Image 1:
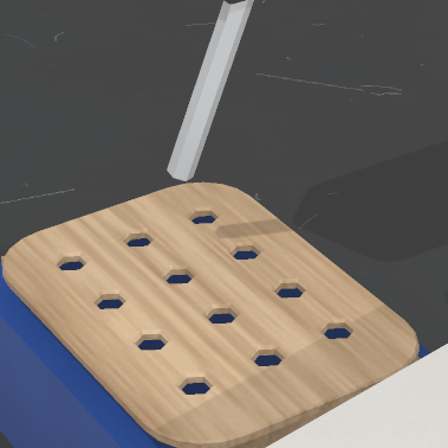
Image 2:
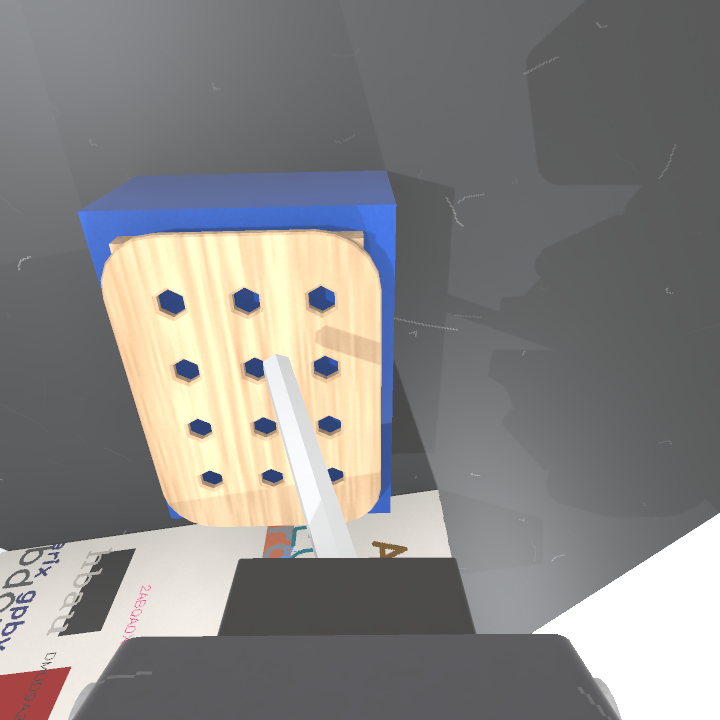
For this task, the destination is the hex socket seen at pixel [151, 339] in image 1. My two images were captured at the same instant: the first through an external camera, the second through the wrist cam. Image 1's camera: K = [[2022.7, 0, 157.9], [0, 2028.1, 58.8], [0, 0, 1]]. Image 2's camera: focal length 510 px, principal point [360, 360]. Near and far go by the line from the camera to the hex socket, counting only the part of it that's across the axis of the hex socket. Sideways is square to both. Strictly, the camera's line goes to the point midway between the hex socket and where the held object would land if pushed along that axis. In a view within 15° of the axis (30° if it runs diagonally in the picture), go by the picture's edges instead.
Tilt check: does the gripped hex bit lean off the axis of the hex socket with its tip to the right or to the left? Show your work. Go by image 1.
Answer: Tip at [179, 174]
30 mm back along its center line: [223, 45]
If it were straight, that would be at [171, 40]
The difference has a component of 51.9 px to the right
At about 5.17 px/mm, that's 51.9 / 5.17 = 10.0 mm
Its rear end leans asin(10.0 / 30) = 19° that way, so its tip points to the left
=> Left
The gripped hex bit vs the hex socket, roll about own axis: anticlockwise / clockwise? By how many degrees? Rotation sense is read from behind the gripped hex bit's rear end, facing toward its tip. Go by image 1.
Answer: Clockwise, 2 deg
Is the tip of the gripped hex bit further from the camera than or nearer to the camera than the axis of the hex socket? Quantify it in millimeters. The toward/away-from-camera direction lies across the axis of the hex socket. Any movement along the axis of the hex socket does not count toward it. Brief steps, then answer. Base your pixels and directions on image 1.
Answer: Image 1: tip at [179, 174], hex socket at [151, 339]
Image 2: tip at [275, 363], hex socket at [199, 430]
Let g be the gap along the axis, d the offset away from image 1's camera, and s the offset to the right in image 1
s ≈ 7.6 mm
In image 1 it looks 32.1 mm out along the axis: 0.82 g + 0.57 d - 0.01 s = 32.1
In image 2 it looks -15.8 mm out along the axis: 0.67 g - 0.74 d + 0.02 s = -15.8
Solving: g = 14.9 mm, d = 35.0 mm
=> Further, 35.0 mm
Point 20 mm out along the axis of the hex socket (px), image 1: [144, 249]
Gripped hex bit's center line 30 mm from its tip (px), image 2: [316, 495]
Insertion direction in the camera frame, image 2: [-0.02, -0.52, 0.85]
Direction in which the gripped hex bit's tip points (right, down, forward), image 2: [-0.31, -0.62, 0.72]
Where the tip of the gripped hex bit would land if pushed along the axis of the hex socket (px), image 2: [284, 326]
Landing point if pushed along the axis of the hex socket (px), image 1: [183, 238]
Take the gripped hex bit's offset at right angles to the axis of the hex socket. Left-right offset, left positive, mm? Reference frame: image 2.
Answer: -10.5 mm
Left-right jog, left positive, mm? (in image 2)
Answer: 10.5 mm
